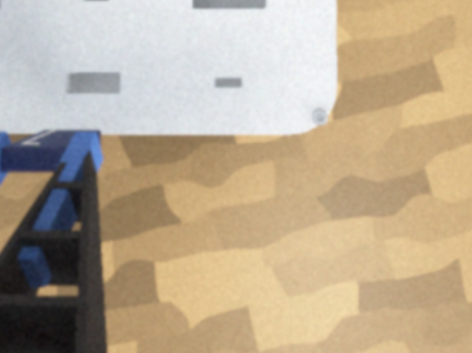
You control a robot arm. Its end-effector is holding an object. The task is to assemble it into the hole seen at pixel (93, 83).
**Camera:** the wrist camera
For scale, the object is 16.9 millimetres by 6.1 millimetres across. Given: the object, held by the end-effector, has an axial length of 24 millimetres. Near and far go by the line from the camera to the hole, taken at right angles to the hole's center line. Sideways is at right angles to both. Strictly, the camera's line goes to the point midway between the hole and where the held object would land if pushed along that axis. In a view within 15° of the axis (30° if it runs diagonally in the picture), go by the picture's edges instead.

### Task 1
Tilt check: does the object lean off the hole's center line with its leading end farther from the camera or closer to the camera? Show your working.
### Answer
If it were straight, the object would be seen about 27° from end-on
It's seen about 24° from end-on
Its back end leans 27 - 24 = 3° closer to the camera, so its leading end points farther from the camera
Final answer: farther

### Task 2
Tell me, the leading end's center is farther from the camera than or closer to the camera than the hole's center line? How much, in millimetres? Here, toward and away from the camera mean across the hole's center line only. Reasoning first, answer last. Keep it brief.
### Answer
Leading end at [73, 139], hole at [93, 83]
Gap along the axis ≈ 10.3 mm
Pushed straight in, it lands at [87, 132]
Its miss has a component of 20.5 px farther from the camera
Scale that way ≈ 3.15 px/mm
Offset = 20.5 / 3.15 = 6.5 mm
Final answer: farther, 6.5 mm

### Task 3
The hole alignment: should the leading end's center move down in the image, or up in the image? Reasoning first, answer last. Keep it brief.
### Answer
Leading end at [73, 139], hole at [93, 83]
Gap along the axis ≈ 10.3 mm
Pushed straight in, it lands at [87, 132]
Its miss has a component of 44.4 px down in the image
Scale that way ≈ 3.14 px/mm
Offset = 44.4 / 3.14 = 14.1 mm
Final answer: up

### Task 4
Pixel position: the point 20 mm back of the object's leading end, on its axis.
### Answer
[40, 156]

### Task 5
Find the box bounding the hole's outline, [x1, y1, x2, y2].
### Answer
[65, 72, 120, 93]

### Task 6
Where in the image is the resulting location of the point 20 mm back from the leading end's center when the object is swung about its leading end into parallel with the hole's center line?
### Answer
[37, 157]

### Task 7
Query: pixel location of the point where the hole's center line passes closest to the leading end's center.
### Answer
[78, 86]
